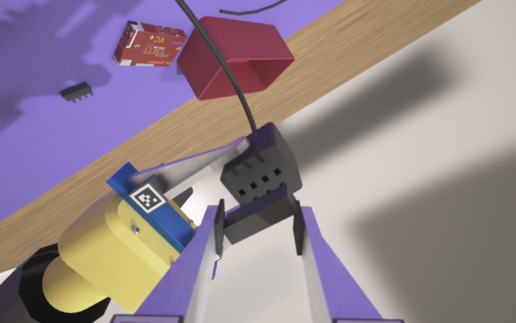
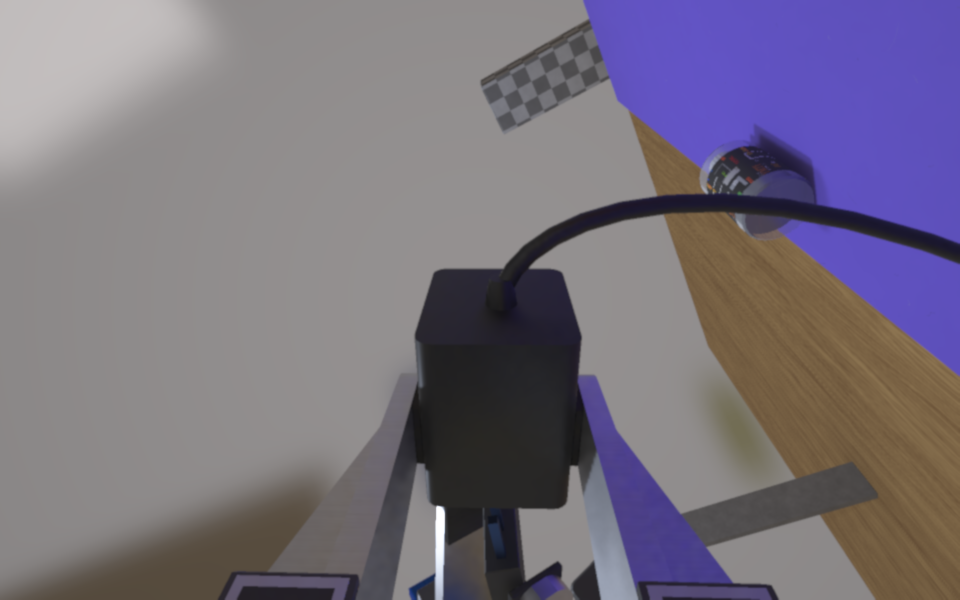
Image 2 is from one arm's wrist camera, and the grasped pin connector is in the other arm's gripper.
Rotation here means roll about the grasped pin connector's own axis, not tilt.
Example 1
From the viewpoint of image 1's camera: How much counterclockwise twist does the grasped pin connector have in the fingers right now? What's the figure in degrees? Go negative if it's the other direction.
32

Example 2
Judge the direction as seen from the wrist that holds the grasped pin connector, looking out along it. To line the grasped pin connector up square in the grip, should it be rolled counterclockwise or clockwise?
clockwise

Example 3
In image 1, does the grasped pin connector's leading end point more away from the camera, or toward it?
away

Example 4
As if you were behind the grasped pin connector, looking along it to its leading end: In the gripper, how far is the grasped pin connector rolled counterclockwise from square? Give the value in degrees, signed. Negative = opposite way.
32

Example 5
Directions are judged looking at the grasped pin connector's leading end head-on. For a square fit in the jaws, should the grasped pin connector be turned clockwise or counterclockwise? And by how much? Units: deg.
32 degrees counterclockwise
